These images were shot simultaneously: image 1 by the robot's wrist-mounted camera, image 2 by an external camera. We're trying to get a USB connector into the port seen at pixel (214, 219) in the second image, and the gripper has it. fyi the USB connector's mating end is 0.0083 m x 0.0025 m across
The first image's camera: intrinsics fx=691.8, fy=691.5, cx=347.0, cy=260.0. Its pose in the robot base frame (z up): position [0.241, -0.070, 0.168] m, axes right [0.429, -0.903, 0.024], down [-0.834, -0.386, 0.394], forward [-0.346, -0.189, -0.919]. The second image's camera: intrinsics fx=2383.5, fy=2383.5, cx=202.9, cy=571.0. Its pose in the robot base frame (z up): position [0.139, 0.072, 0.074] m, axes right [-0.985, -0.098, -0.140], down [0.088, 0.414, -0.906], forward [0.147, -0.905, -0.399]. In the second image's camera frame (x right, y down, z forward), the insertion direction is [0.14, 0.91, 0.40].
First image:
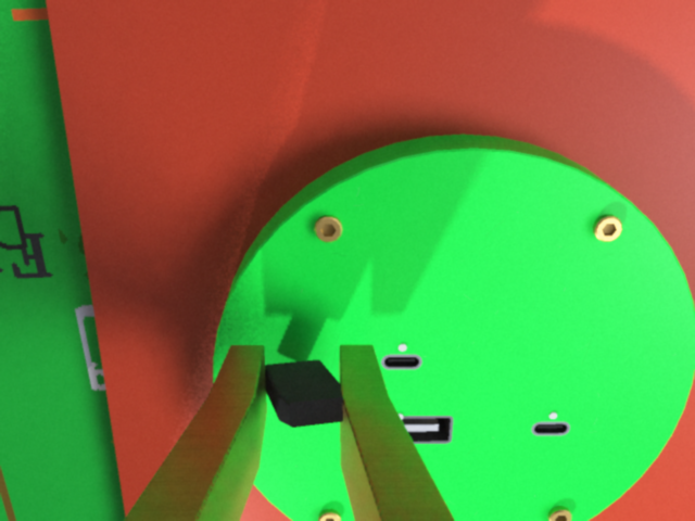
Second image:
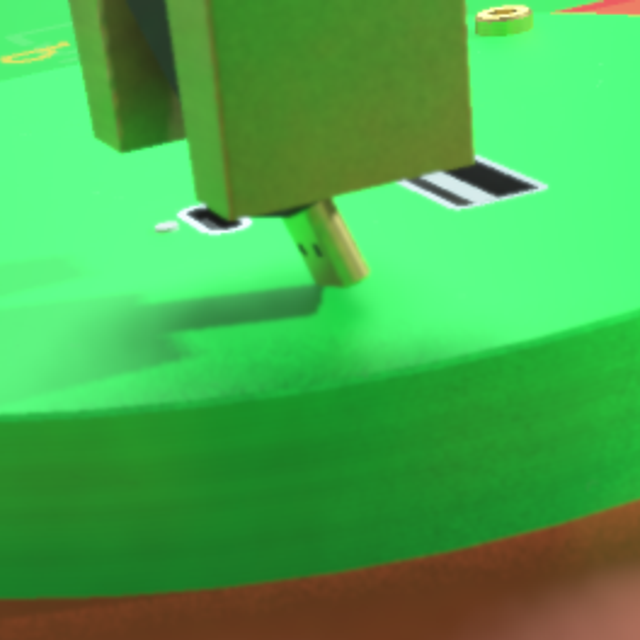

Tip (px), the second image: (344, 280)
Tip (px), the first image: (288, 367)
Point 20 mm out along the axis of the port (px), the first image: (410, 409)
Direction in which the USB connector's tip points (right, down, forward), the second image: [0.47, 0.84, 0.25]
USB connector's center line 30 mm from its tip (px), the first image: (311, 403)
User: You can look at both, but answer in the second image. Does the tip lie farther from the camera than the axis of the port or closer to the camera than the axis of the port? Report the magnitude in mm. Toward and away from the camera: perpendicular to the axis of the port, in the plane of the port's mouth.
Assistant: Closer, 26.5 mm
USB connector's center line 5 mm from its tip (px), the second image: (313, 221)
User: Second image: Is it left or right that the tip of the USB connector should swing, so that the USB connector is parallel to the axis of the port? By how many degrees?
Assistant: Left, 20.1°
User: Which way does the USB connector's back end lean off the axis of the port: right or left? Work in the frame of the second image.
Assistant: Left
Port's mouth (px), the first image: (401, 362)
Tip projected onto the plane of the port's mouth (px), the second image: (346, 295)
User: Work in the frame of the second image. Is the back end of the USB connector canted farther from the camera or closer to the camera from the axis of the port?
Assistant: Farther
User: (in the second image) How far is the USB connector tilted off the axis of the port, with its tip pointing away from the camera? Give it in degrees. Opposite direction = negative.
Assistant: -6.9
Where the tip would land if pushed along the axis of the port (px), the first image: (288, 364)
